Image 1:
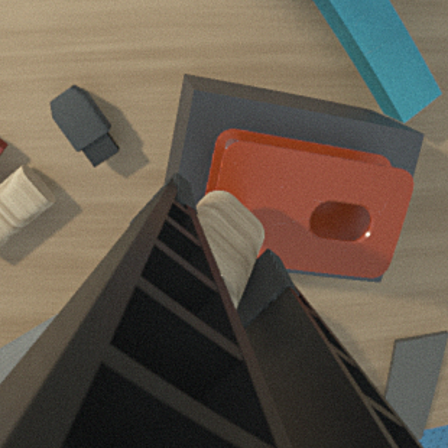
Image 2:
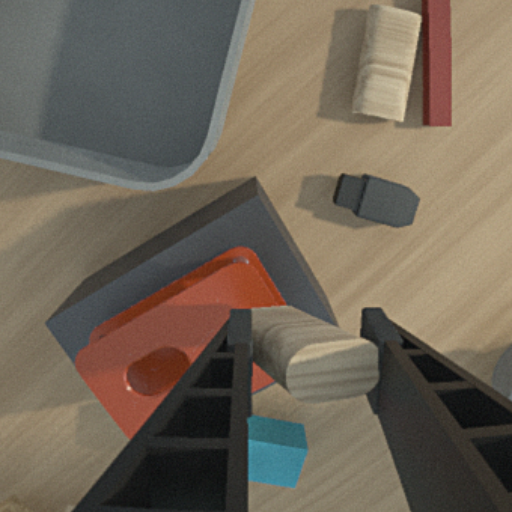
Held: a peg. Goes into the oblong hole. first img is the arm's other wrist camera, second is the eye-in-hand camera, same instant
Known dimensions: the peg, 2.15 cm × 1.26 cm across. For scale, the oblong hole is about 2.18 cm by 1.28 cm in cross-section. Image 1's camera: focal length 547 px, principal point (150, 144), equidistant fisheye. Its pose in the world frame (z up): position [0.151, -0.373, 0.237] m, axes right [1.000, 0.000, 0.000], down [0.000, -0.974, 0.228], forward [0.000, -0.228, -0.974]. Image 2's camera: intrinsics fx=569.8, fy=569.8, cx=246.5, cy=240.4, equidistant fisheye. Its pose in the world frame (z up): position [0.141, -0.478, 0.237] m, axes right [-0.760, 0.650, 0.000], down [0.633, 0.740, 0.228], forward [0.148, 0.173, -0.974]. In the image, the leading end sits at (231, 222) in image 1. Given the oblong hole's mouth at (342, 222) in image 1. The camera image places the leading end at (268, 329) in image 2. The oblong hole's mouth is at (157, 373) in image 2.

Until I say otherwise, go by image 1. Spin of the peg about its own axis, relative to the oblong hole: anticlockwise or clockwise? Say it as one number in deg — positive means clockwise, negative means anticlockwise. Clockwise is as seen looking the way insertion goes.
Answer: 31
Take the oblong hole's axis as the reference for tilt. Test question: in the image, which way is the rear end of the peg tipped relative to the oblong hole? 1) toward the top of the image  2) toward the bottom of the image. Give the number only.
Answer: 1
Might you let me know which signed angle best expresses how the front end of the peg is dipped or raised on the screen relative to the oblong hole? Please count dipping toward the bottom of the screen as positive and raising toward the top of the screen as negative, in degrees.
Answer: +3°
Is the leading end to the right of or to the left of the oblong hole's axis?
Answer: left
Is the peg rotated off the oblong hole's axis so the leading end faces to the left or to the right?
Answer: right
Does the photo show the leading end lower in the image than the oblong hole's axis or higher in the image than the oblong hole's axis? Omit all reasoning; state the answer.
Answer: higher
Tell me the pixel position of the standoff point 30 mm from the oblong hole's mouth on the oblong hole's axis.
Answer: (376, 261)
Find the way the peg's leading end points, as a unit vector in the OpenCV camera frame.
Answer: [0.32, -0.17, 0.93]
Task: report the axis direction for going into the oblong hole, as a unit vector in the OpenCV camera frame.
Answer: [0.00, -0.23, 0.97]
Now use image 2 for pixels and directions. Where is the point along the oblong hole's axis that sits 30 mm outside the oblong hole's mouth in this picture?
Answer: (141, 423)
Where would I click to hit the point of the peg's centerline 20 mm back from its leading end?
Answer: (294, 346)
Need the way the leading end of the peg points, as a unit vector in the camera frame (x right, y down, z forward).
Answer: [-0.28, -0.05, 0.96]
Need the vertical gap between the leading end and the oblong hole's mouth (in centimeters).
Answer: 1.4
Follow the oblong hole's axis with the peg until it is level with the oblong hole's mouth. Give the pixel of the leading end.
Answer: (267, 312)
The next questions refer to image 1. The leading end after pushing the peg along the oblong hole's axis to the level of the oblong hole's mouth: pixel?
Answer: (225, 206)
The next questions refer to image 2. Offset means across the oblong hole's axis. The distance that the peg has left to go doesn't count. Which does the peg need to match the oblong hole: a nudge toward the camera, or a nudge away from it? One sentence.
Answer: It needs a nudge away from the camera.
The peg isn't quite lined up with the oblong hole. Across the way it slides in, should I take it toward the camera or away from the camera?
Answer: away
